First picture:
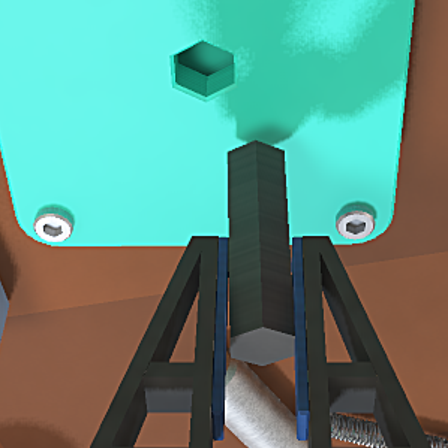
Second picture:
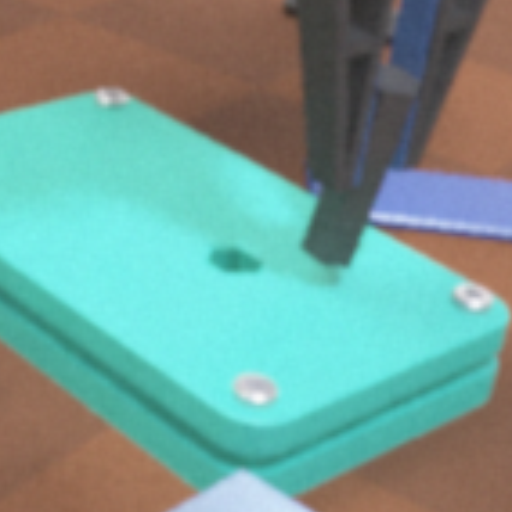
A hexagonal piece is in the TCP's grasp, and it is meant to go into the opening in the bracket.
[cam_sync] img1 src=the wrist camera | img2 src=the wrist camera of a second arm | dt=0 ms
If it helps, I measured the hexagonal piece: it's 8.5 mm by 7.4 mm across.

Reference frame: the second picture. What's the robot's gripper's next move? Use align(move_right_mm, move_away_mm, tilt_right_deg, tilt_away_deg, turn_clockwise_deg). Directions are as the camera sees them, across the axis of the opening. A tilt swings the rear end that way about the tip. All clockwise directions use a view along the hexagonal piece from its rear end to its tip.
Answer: align(-12.5, 1.8, -8, 4, -1)
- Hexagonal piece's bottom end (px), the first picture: [255, 161]
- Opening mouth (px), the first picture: [204, 71]
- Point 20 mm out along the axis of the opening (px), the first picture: [197, 173]
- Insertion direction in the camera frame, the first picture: [0.00, -0.67, 0.74]
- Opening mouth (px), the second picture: [234, 259]
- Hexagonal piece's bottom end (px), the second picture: [328, 251]
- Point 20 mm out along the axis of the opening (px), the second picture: [255, 133]
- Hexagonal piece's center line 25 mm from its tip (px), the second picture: [384, 98]
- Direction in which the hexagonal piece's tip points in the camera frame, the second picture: [-0.21, 0.85, 0.48]
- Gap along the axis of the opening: 5.0 mm
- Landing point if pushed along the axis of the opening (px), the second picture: [322, 282]
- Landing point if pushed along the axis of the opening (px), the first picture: [255, 137]
